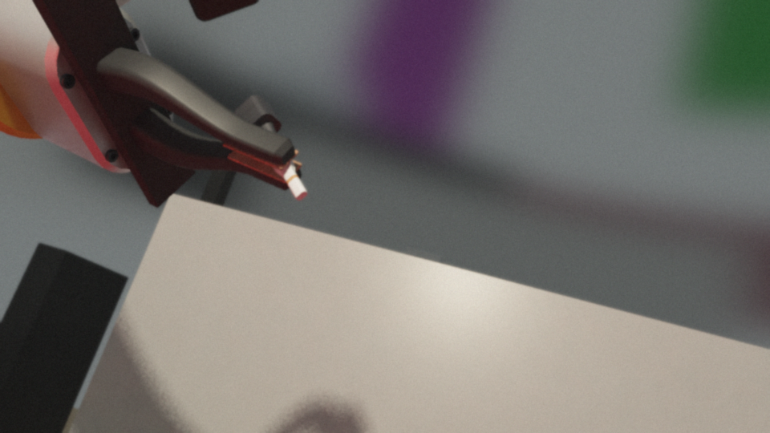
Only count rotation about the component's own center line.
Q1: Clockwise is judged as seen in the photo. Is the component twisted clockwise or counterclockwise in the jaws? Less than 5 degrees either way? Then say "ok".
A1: counterclockwise
